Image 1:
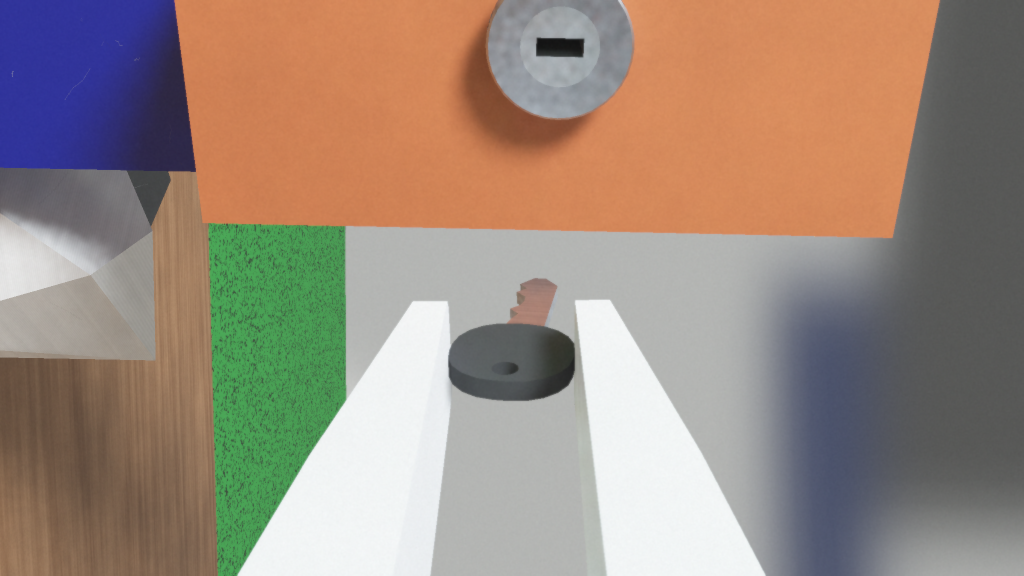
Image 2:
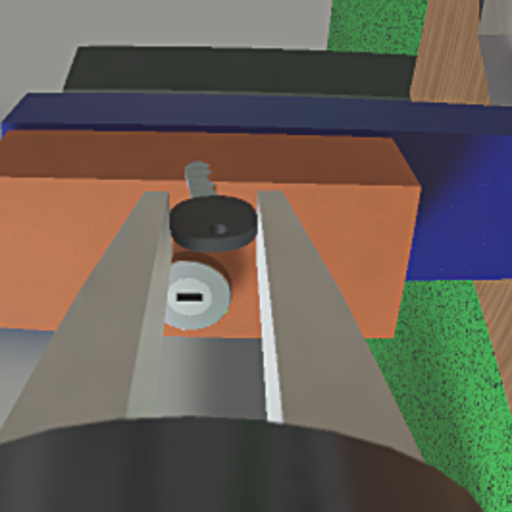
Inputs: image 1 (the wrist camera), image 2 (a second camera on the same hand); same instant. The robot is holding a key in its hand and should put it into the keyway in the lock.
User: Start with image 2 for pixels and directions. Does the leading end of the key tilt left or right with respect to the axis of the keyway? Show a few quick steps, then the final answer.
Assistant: Leading end at (196, 165)
30 mm back along its center line: (213, 223)
If it were straight, that would be at (191, 221)
The difference has a component of 22.5 px right
At about 4.65 px/mm, that's 22.5 / 4.65 = 4.8 mm
Its rear end leans asin(4.8 / 30) = 9° that way, so its leading end points left
Answer: left
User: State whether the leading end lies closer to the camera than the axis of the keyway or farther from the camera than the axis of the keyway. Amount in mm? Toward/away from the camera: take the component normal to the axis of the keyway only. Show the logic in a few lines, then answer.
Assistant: Leading end at (196, 165), keyway at (189, 297)
Gap along the axis ≈ 1.5 mm
Pushed straight in, it lands at (197, 163)
Its miss has a component of 134.2 px closer to the camera
Scale that way ≈ 3.22 px/mm
Offset = 134.2 / 3.22 = 41.7 mm
Answer: closer, 41.7 mm
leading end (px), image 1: (540, 284)
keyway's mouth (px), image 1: (560, 47)
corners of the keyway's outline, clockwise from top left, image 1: (536, 37), (584, 38), (583, 57), (535, 56)
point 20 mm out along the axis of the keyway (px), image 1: (564, 74)
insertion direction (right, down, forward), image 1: [0.01, -0.42, 0.91]
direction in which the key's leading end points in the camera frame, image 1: [0.17, -0.40, 0.90]
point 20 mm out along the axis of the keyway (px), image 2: (186, 340)
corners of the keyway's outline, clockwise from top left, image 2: (175, 292), (203, 293), (202, 301), (175, 301)
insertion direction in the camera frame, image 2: [0.01, -0.42, 0.91]
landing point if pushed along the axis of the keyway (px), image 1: (540, 280)
